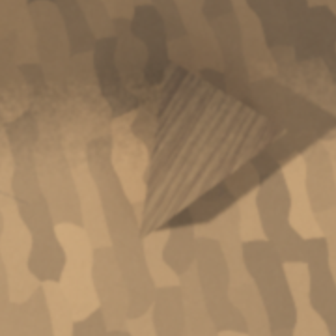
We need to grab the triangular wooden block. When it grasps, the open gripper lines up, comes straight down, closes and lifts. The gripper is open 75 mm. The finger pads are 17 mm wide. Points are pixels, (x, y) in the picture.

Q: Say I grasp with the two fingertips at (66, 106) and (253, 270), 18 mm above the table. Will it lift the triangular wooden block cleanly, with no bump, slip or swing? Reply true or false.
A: true
